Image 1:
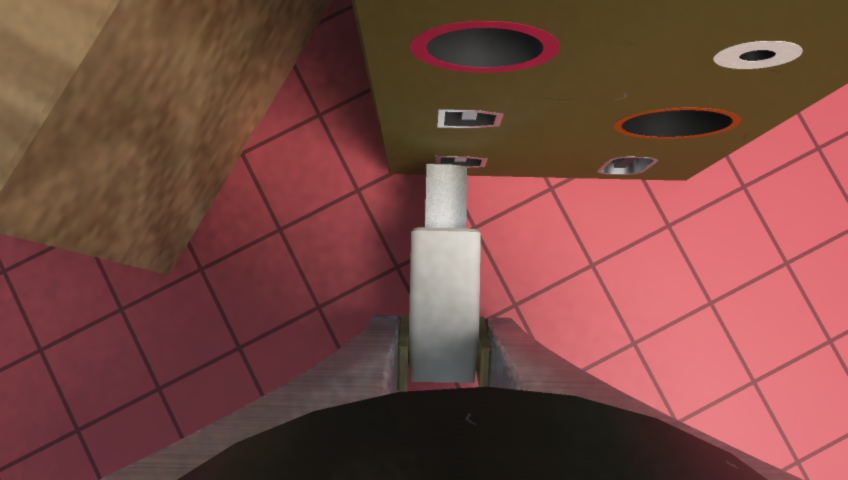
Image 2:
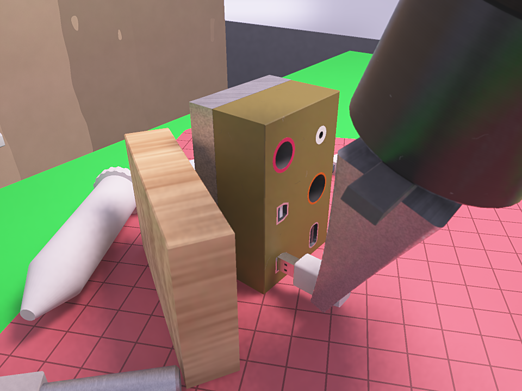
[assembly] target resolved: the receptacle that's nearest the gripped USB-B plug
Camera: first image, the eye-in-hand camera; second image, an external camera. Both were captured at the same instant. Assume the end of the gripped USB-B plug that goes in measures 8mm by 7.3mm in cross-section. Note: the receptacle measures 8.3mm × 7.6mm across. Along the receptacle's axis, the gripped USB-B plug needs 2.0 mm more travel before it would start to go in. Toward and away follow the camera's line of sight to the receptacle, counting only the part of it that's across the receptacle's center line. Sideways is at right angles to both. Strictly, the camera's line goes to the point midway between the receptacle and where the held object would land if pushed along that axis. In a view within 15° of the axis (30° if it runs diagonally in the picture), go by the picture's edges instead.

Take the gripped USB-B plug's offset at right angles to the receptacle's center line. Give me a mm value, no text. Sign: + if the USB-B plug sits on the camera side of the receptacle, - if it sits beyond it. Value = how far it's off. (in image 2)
4.9
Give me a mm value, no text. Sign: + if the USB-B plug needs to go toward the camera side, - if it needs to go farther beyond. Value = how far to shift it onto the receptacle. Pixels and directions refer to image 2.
-4.9
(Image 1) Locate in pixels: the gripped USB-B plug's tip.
(446, 167)
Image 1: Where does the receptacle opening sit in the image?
(460, 162)
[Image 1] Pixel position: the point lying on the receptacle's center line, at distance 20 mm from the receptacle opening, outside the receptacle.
(458, 268)
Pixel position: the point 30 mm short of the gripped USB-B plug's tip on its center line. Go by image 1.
(443, 333)
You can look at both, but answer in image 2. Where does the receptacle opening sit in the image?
(281, 261)
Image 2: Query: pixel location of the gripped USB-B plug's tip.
(281, 259)
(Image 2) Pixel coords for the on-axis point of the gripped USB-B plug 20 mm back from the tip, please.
(313, 275)
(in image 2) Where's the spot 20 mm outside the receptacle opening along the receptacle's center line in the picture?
(312, 277)
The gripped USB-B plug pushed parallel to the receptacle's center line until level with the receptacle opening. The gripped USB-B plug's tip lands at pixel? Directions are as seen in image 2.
(278, 258)
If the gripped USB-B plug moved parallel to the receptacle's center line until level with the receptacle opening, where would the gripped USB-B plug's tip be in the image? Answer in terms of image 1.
(446, 157)
